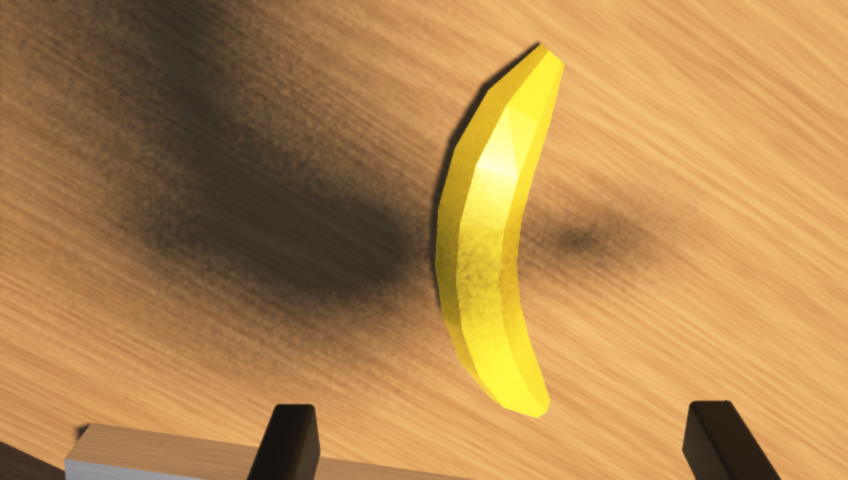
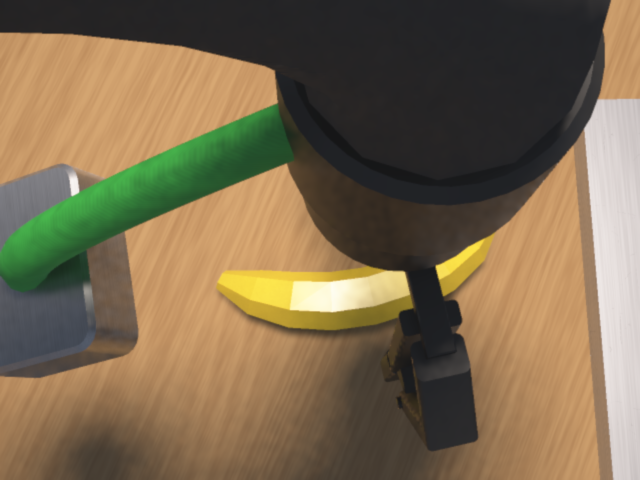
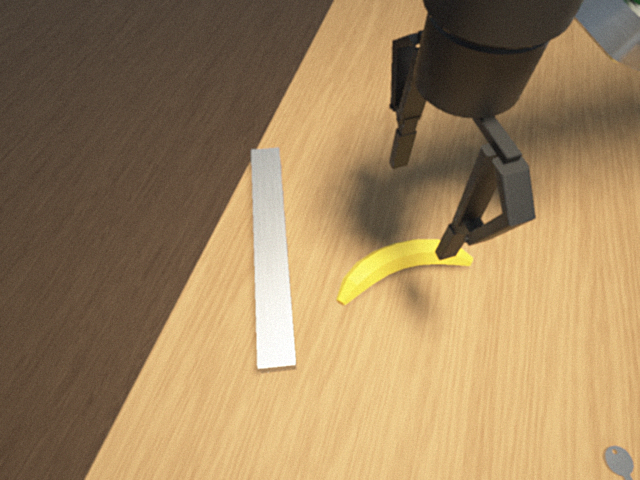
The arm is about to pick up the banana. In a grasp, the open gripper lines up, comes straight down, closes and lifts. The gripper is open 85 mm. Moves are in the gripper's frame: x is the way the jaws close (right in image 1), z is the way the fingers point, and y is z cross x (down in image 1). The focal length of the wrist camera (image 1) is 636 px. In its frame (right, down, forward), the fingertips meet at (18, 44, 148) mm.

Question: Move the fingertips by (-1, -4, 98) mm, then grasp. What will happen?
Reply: It's held firmly, and lifts cleanly.

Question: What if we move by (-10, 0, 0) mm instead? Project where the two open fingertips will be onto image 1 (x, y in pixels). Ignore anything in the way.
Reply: (278, 428) and (642, 426)

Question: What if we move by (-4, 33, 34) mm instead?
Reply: (337, 441) and (618, 439)
